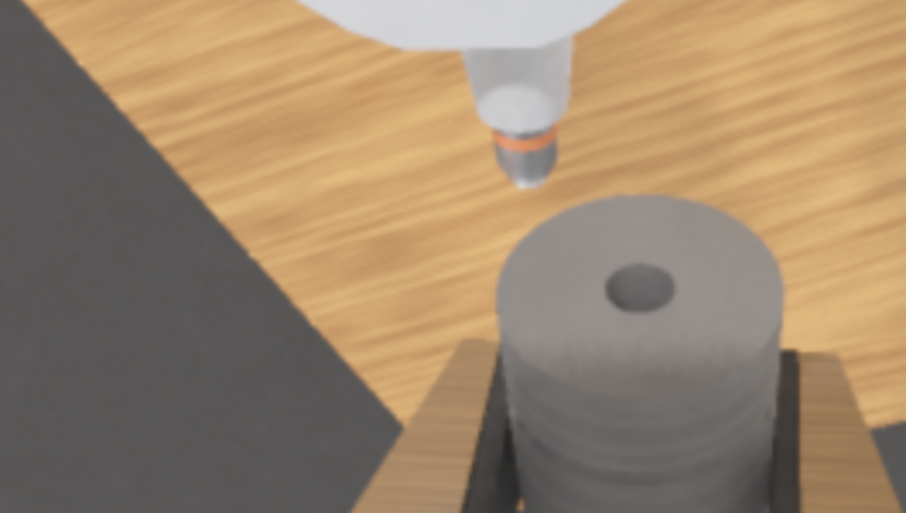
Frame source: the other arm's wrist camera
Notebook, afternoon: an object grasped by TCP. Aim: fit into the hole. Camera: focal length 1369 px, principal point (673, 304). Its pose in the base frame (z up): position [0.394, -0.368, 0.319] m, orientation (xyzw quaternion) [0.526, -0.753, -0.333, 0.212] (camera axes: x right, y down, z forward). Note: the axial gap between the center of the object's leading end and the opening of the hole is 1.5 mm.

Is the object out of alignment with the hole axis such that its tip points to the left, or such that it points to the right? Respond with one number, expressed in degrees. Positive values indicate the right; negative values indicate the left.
0

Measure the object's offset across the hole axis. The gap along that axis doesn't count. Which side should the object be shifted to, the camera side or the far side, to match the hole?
The camera side, 8.5 mm.

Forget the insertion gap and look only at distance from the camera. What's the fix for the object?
Move it toward the camera.

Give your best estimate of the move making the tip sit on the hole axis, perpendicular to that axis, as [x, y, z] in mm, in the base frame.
[-2.3, -6.6, 7.7]

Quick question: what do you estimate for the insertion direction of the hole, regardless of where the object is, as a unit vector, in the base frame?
[-0.94, 0.35, 0.02]

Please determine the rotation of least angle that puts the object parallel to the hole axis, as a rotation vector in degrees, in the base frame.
[0, 0, 0]

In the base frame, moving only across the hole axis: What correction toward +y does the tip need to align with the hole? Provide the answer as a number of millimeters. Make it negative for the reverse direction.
-6.6

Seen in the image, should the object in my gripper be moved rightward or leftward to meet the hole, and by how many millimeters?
Rightward, 6.0 mm

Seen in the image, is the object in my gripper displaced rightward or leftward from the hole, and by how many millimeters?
Leftward, 6.0 mm
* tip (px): (529, 177)
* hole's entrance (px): (640, 288)
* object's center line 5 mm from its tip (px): (522, 110)
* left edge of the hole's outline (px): (604, 290)
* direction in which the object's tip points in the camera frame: [0.00, 0.71, 0.71]
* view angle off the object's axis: 50 degrees
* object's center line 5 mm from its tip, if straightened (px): (522, 110)
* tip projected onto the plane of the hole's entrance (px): (531, 196)
